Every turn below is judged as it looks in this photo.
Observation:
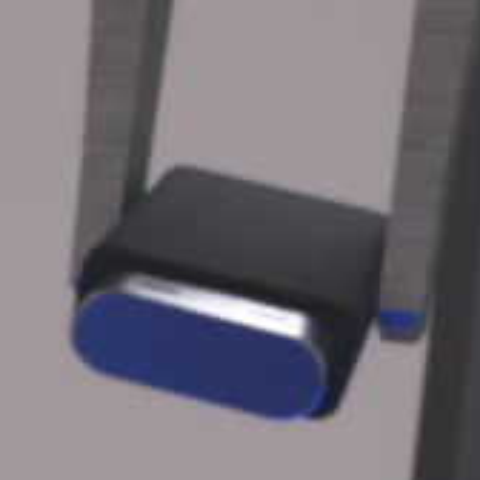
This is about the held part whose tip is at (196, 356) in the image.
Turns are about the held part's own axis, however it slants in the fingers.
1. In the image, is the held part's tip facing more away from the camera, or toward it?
Toward

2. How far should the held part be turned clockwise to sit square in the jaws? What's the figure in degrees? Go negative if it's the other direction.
-9
